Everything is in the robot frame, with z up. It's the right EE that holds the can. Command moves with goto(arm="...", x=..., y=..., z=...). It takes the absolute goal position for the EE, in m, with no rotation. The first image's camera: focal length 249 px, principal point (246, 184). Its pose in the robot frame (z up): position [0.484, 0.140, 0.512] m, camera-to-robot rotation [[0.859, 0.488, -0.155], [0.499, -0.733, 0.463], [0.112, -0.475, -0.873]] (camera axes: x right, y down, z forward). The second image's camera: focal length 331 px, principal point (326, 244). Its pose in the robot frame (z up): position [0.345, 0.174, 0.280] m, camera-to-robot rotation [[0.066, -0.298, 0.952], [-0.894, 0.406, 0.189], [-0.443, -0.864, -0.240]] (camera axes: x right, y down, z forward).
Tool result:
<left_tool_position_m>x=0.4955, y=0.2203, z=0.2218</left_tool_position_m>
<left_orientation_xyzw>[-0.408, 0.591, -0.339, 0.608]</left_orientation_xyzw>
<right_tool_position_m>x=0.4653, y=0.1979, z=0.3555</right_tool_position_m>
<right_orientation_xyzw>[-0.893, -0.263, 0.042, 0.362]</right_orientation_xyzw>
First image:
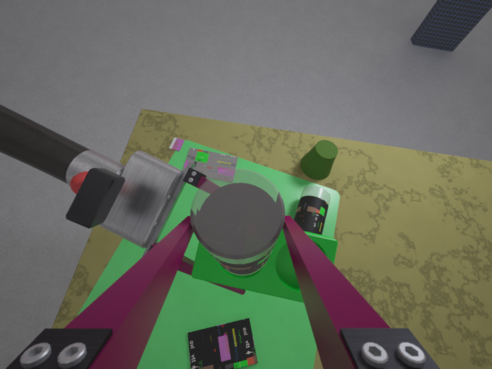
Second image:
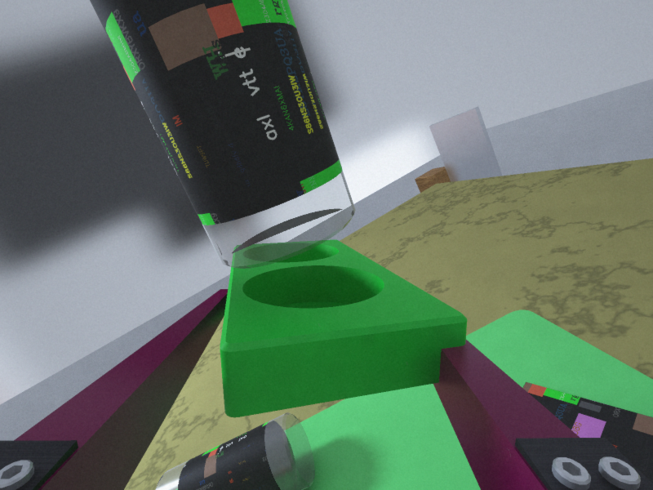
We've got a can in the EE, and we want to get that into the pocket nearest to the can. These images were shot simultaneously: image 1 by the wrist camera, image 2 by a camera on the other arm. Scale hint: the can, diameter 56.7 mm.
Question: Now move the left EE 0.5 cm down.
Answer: goto(arm="left", x=0.4955, y=0.2203, z=0.2168)
